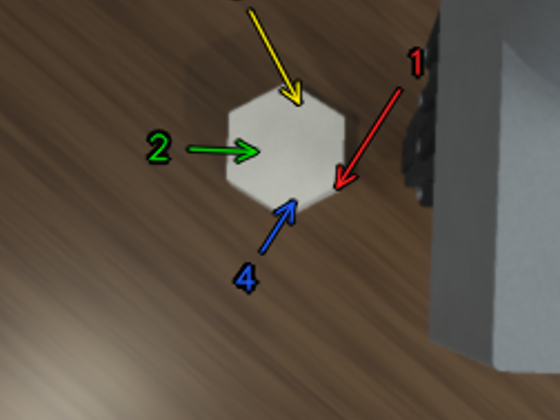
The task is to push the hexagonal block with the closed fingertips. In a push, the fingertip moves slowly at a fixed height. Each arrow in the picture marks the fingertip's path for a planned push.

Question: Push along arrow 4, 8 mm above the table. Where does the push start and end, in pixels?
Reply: From (262, 251) to (293, 202)

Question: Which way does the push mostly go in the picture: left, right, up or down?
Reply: up

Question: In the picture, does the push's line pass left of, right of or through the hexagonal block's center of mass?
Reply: Right of it

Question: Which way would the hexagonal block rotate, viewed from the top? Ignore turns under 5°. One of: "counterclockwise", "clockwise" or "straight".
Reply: counterclockwise
